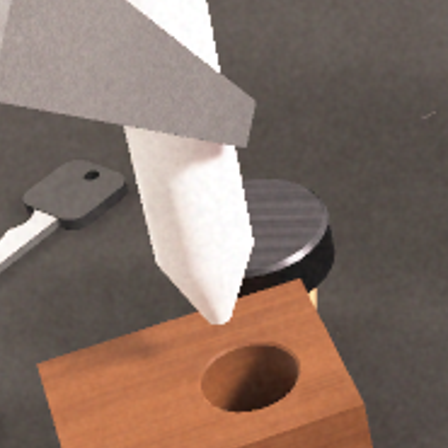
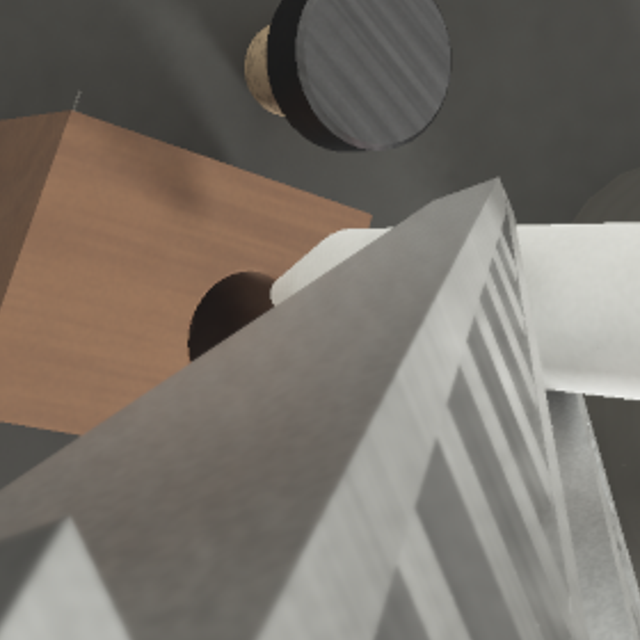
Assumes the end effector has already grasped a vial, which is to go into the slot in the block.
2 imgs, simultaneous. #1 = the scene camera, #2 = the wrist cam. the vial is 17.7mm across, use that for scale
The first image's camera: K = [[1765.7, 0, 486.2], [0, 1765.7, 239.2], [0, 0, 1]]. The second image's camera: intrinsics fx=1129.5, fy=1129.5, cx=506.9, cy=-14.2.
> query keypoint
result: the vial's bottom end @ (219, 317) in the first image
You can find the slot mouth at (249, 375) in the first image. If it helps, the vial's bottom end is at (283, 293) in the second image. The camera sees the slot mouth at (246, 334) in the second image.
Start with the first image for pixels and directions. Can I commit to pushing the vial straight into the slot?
Not yet. Tilt the vial's tail end 2° toward the viewer, pivoting on its tip. Move the vial 2.8 mm to the right and 6.0 mm toward the viewer. Then guide it straight in.
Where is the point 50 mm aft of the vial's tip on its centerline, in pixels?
(168, 85)
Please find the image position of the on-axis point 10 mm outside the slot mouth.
(239, 336)
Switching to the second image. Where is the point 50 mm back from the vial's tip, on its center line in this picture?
(536, 304)
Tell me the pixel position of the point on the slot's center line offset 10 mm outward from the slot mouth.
(281, 340)
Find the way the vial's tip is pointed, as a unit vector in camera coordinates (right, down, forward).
[-0.71, 0.16, 0.69]
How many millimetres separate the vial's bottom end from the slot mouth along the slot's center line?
10.6 mm
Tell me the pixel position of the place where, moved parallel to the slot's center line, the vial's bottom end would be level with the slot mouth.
(246, 288)
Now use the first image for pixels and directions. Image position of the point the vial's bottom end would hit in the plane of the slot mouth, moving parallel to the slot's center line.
(229, 359)
